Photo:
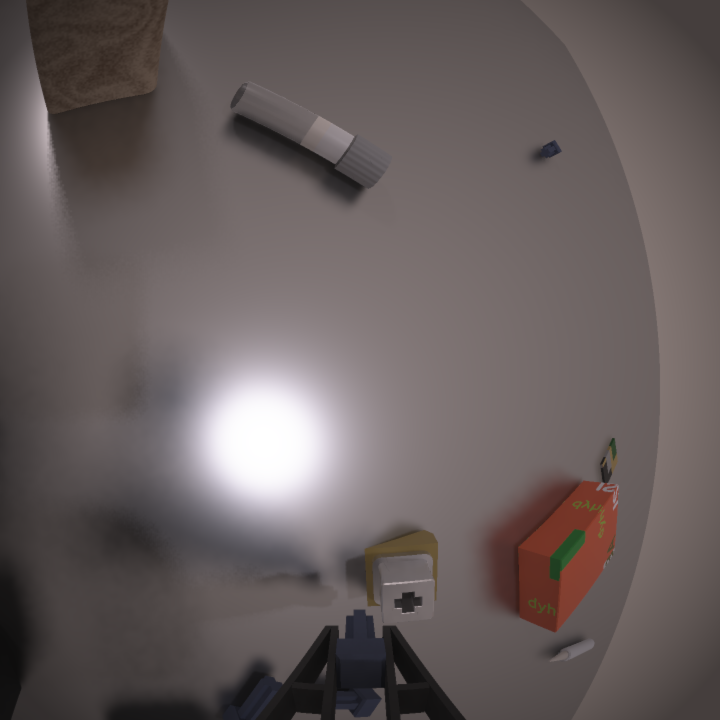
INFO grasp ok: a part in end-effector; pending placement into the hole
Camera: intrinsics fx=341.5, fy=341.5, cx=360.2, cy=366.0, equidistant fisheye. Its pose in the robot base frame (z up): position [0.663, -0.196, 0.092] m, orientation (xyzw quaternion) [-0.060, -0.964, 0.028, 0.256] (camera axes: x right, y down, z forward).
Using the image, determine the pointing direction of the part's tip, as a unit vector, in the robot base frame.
[-0.44, 0.23, -0.87]
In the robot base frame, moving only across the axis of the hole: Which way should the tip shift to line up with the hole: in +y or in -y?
-y
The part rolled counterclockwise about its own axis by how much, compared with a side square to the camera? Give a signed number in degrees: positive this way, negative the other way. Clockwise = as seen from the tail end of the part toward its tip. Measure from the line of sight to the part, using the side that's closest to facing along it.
-1
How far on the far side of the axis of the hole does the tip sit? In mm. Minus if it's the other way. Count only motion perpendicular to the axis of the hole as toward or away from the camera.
3
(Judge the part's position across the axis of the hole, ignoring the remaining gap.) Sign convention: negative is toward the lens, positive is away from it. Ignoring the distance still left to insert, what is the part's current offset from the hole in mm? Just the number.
3
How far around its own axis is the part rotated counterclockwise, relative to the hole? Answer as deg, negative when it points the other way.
-3
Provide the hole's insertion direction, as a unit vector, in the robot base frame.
[-0.49, 0.05, -0.87]
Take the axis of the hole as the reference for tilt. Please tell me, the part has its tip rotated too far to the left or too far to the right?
Too far to the left.
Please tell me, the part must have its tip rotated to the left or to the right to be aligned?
To the right.
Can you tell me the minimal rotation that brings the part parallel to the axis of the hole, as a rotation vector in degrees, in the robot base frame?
[-9, 2, 5]
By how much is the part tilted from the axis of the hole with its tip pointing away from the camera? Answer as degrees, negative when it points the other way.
10
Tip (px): (359, 620)
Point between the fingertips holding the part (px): (360, 639)
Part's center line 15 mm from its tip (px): (360, 644)
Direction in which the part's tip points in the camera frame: [-0.01, 0.25, 0.97]
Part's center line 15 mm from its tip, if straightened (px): (359, 652)
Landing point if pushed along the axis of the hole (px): (359, 616)
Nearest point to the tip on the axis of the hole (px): (409, 606)
